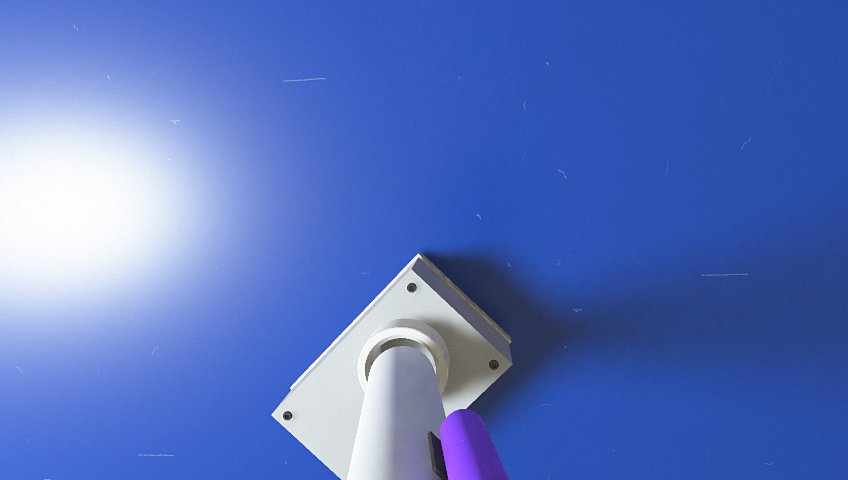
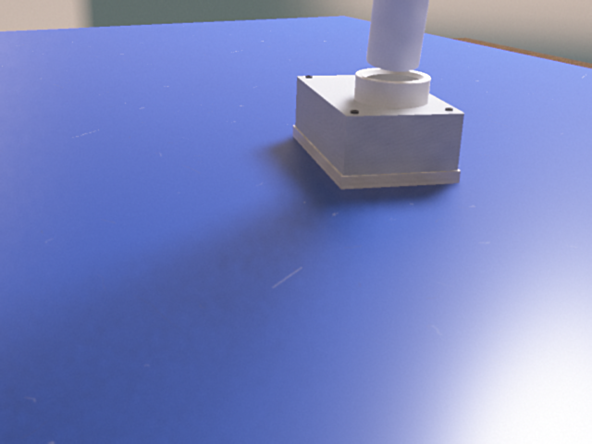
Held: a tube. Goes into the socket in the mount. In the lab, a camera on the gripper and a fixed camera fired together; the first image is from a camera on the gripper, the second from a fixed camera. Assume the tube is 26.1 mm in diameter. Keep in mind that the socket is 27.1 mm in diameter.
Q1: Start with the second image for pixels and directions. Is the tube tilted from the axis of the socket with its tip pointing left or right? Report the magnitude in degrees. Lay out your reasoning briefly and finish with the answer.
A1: Tip at (392, 61)
20 mm back along its center line: (398, 21)
If it were straight, that would be at (395, 19)
The difference has a component of 2.4 px right
At about 2.1 px/mm, that's 2.4 / 2.1 = 1.1 mm
Its tail end leans asin(1.1 / 20) = 3° that way, so its tip points left
Answer: 3° left
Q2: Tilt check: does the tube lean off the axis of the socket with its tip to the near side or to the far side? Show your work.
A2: If it were straight, the tube would be seen about 80° from end-on
It's seen about 70° from end-on
Its tail end leans 80 - 70 = 10° to the near side, so its tip points to the far side
Answer: far side
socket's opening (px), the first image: (402, 371)
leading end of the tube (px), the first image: (402, 379)
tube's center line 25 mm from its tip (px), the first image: (402, 399)
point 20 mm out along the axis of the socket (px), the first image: (394, 392)
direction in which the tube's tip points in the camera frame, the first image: [-0.05, -0.02, 1.00]
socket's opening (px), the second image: (392, 75)
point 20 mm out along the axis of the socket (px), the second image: (396, 33)
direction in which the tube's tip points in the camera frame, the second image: [-0.07, 0.83, 0.55]
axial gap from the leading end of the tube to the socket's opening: 6.8 mm
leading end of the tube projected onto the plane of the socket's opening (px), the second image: (391, 75)
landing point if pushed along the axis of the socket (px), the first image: (404, 372)
